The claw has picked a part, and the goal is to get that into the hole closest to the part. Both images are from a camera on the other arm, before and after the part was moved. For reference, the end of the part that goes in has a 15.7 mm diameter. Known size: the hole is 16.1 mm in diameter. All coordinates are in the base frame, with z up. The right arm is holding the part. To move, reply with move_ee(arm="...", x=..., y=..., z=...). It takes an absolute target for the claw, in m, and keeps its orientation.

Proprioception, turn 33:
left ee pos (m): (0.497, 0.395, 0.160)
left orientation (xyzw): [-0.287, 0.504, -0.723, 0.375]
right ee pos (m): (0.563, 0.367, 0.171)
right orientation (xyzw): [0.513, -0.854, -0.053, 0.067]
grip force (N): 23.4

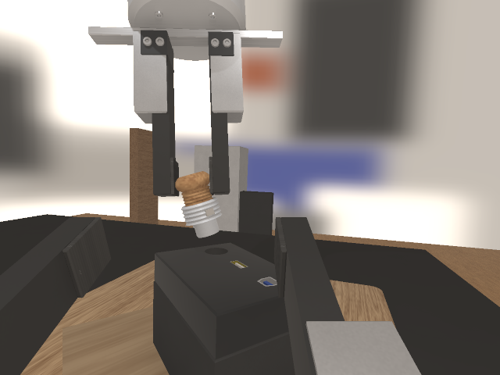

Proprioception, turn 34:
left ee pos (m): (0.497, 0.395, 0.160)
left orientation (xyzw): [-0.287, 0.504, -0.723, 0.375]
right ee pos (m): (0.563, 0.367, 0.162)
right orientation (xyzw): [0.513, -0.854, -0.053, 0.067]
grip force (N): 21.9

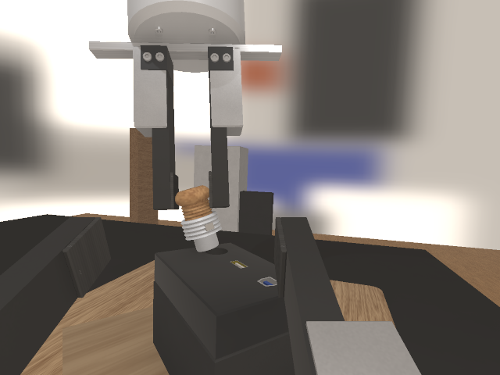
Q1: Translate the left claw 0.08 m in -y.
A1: move_ee(arm="left", x=0.497, y=0.315, z=0.160)
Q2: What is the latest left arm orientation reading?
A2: [-0.287, 0.504, -0.723, 0.375]
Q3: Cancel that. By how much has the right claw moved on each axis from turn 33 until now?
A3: (0.000, 0.000, -0.009)
